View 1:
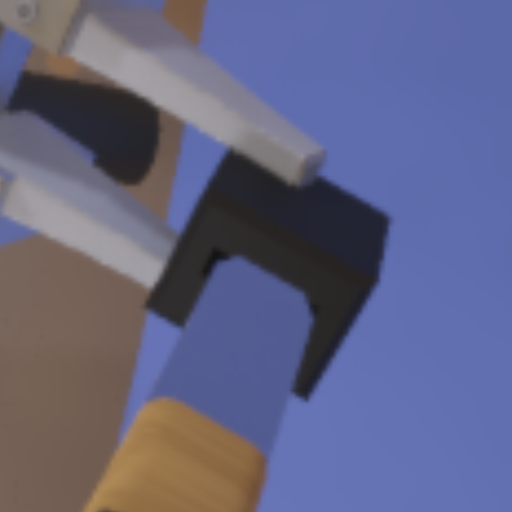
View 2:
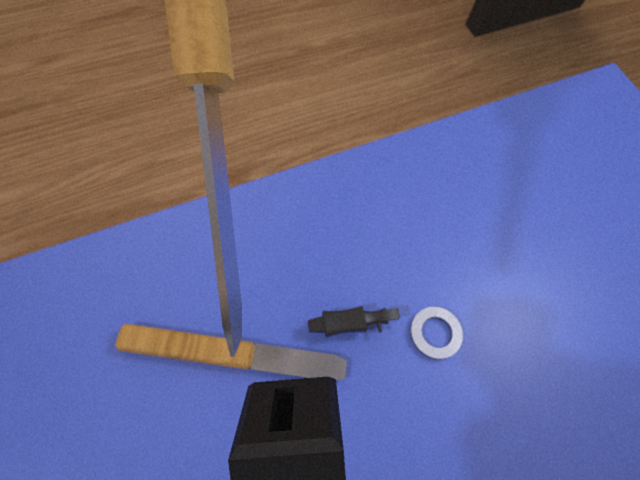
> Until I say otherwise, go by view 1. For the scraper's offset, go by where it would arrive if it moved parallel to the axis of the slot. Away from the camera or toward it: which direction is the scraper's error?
Toward the camera.
